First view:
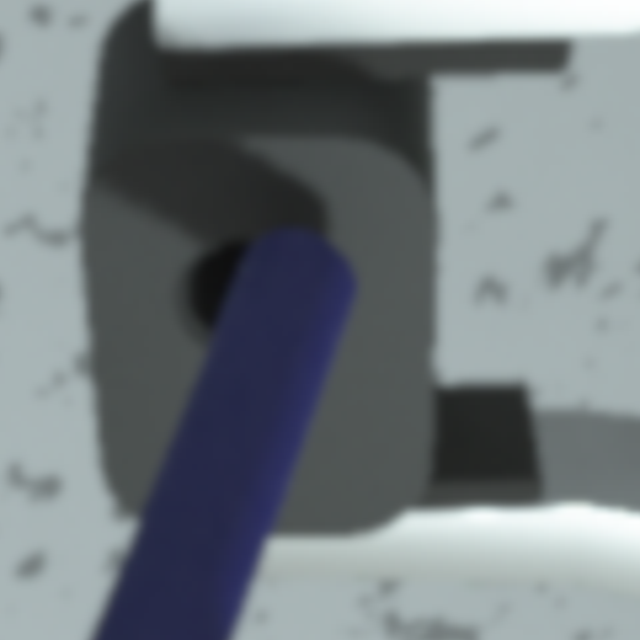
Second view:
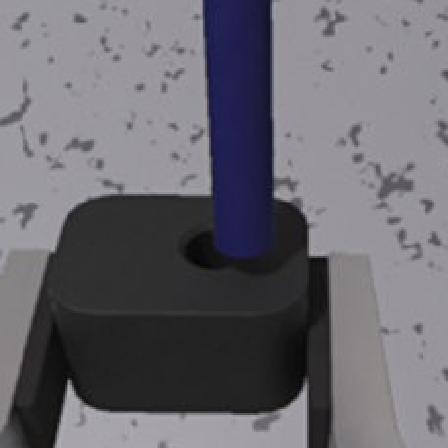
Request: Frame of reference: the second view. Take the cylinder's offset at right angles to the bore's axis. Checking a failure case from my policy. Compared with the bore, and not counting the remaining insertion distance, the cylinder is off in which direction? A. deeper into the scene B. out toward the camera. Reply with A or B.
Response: B

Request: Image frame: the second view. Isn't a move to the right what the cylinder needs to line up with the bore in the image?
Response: No

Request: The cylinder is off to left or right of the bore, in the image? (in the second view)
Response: Right

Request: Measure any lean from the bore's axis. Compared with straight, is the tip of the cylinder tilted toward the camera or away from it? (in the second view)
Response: The tip is tilted 12° toward the camera.

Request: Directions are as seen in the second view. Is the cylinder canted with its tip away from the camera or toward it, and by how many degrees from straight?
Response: Tip toward the camera, 12°

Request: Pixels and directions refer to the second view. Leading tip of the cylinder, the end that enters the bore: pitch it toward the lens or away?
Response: Away
